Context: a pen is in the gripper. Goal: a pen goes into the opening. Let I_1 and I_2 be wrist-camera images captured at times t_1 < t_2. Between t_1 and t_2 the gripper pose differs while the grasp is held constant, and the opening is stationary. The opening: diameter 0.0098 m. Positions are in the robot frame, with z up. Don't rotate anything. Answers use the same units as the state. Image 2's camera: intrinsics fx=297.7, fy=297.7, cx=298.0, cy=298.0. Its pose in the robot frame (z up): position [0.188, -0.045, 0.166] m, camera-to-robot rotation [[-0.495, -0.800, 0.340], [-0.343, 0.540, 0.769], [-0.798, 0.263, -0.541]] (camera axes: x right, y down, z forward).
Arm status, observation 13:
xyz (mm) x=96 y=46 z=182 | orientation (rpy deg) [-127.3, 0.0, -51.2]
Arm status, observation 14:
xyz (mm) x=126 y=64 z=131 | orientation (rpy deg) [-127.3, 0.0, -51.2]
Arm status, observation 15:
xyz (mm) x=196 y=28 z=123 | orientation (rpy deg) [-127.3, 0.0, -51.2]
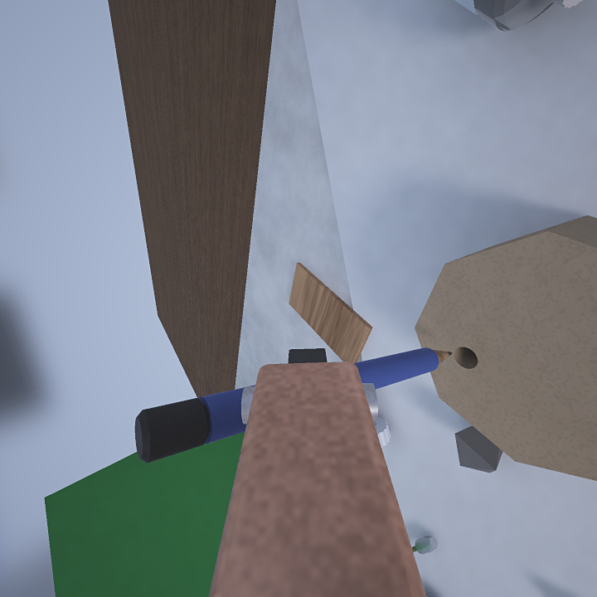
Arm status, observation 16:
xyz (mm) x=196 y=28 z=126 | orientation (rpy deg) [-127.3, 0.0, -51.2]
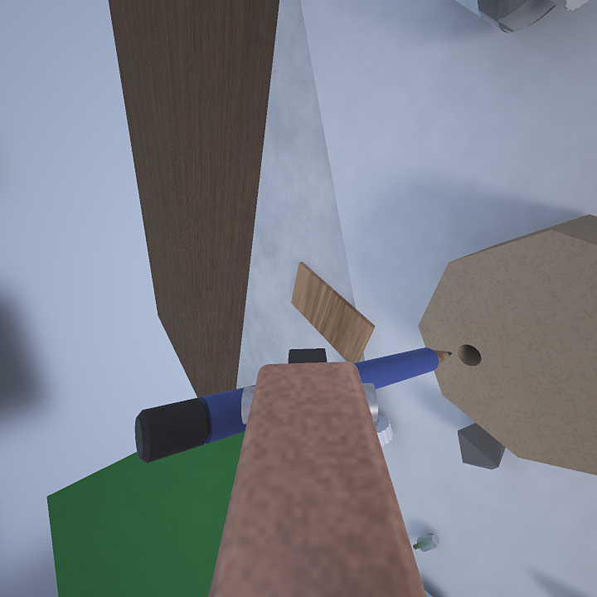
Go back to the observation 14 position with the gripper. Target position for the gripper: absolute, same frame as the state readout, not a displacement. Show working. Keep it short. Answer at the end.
Now at x=196 y=28 z=126
Move by x=-70 y=36 z=5
x: 196 - 70 = 126
y: 28 + 36 = 64
z: 126 + 5 = 131
Answer: x=126 y=64 z=131
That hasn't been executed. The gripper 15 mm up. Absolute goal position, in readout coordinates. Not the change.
x=196 y=28 z=141
